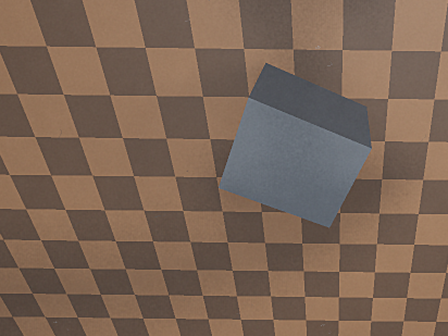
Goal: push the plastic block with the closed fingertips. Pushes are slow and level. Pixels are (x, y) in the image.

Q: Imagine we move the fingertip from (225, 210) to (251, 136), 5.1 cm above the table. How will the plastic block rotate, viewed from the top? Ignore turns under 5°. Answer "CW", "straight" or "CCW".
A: CW
